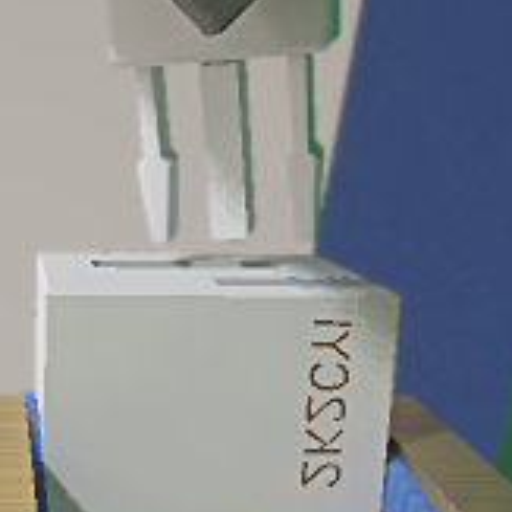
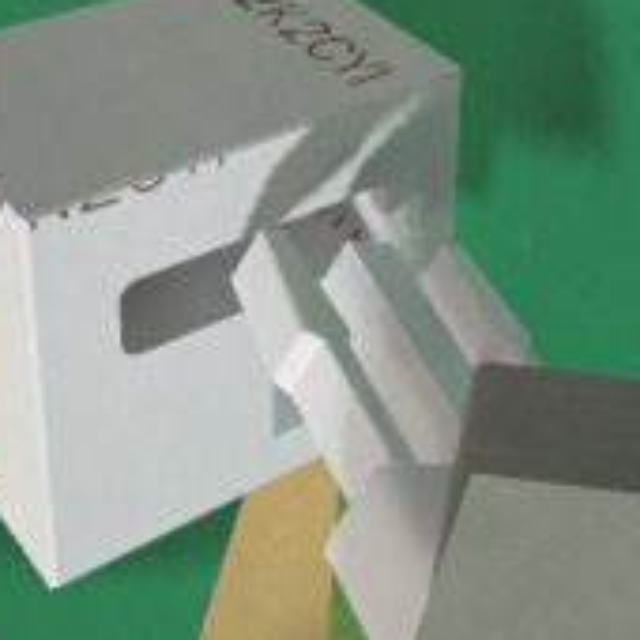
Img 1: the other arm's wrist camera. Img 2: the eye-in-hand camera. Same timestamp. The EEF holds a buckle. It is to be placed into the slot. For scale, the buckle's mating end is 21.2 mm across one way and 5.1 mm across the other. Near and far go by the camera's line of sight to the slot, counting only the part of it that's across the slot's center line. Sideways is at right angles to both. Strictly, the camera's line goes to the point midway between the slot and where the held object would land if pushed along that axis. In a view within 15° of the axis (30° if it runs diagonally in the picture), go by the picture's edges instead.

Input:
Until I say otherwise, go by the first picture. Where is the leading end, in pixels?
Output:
(234, 236)

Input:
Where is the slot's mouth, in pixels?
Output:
(185, 264)

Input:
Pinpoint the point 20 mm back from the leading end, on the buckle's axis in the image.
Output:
(223, 68)

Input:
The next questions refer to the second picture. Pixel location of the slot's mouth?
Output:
(260, 268)

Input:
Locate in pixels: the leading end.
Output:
(352, 262)

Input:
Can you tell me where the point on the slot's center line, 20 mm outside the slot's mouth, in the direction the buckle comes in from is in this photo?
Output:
(425, 419)

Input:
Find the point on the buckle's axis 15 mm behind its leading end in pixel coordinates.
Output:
(445, 415)

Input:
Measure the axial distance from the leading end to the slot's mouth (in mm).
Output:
3.5 mm

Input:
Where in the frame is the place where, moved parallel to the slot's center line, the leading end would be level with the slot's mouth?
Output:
(325, 240)

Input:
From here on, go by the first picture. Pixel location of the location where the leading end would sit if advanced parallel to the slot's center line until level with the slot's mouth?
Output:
(232, 264)

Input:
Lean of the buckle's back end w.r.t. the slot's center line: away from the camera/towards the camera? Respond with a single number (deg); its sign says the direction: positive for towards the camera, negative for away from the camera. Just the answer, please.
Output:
+13

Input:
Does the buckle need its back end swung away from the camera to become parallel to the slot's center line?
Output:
Yes

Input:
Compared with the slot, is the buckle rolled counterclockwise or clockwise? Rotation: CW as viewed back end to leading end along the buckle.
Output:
Clockwise

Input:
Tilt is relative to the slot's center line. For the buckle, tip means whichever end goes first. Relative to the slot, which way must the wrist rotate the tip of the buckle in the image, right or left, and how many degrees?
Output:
Left, 7 degrees

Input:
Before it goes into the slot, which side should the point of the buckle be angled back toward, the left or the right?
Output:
It should be angled back toward the left.

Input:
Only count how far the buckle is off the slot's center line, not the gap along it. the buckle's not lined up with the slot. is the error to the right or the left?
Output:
to the right

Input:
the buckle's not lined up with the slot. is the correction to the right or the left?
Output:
to the left

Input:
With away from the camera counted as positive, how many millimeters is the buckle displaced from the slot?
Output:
1.2 mm
